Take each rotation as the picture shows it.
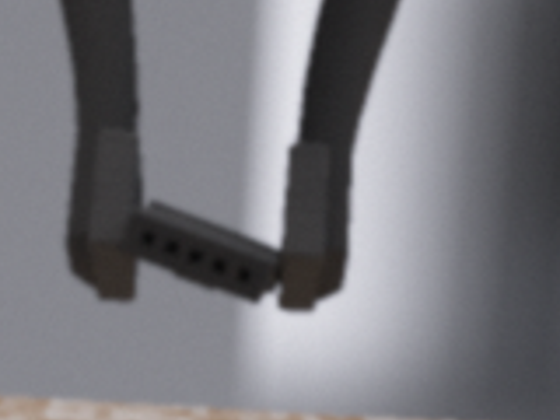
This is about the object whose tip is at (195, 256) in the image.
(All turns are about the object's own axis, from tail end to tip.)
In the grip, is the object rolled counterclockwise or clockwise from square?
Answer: clockwise
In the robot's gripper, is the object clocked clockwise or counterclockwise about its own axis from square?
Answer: clockwise
